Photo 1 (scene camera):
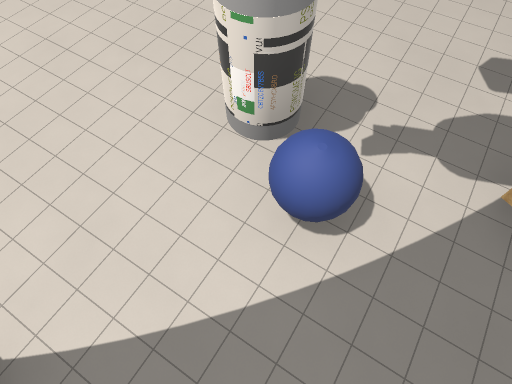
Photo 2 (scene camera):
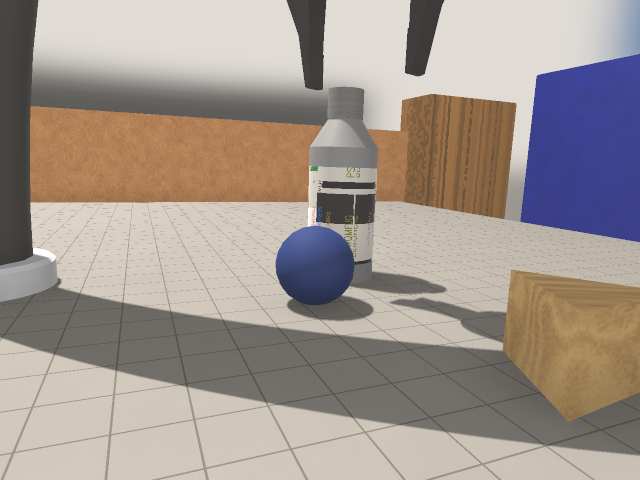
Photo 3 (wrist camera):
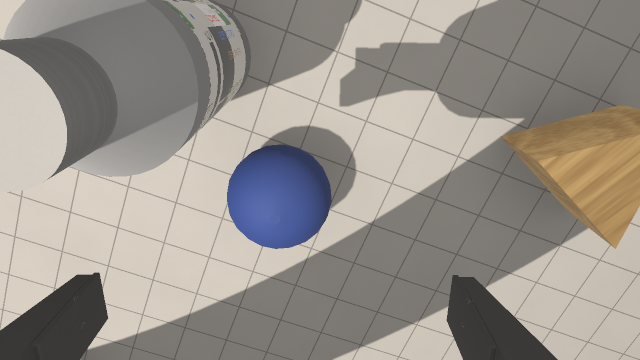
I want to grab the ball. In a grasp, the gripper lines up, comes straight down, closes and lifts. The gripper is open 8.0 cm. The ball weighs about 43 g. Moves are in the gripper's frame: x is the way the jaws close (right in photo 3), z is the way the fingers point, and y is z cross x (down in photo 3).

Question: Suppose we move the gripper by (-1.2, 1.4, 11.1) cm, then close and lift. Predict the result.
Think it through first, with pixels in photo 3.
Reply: Open fingertips: (190, 181) and (357, 182)
Their height above the table: 3.1 cm
Way in: clear.
The fingers overlap it by 2.0 cm from their tips.
Width at the pads: 4.8 cm
Once gripped, the pads press on it about 15° from head-on.
Weight: about 43 g
Center of mass: (279, 196), 1.0 cm horizontally from the middle of where it's gripped
The pads can hold that.
Answer: It's held firmly, and lifts cleanly.

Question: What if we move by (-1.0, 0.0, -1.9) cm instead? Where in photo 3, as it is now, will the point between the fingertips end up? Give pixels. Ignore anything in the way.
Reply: (216, 357)

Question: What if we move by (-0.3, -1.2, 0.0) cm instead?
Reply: (263, 252)
